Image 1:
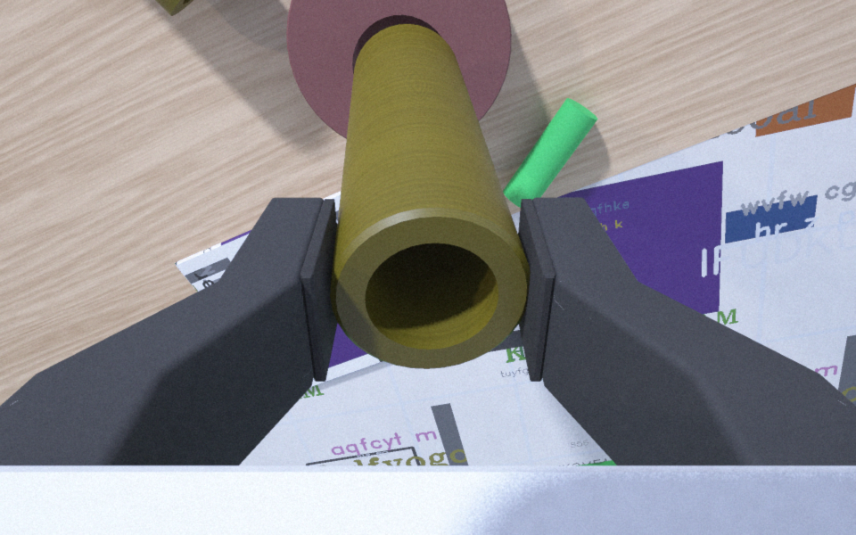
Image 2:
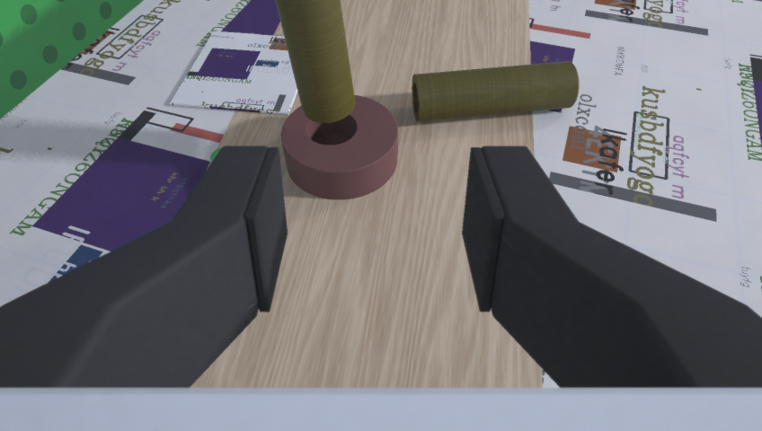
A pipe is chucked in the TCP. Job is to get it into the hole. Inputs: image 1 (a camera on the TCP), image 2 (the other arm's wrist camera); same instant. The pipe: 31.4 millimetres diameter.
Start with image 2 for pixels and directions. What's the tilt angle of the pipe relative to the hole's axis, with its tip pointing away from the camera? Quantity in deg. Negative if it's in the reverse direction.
1
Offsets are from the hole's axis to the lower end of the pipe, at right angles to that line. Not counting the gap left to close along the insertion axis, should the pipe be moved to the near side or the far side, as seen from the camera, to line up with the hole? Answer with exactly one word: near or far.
far
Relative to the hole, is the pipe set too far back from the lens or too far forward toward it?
Too far forward toward the lens, 2.9 mm.
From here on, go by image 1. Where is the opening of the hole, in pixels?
(401, 67)
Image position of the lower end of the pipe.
(407, 79)
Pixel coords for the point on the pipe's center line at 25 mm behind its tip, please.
(410, 109)
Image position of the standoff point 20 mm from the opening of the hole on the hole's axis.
(399, 84)
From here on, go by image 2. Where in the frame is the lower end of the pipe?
(328, 104)
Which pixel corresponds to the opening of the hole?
(331, 127)
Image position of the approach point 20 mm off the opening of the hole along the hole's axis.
(328, 101)
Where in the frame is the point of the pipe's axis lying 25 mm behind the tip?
(321, 69)
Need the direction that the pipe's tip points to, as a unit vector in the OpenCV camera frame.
[0.09, 0.62, 0.78]
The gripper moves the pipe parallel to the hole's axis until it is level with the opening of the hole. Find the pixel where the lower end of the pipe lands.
(331, 130)
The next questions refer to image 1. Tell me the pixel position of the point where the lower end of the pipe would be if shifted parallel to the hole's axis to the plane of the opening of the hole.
(408, 62)
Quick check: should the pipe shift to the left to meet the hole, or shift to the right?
It should shift to the left.
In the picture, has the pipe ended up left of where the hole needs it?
No
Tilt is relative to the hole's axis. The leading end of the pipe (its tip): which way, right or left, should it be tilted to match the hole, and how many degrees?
Right, 4°
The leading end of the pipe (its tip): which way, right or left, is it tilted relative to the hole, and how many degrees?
Left, 4°
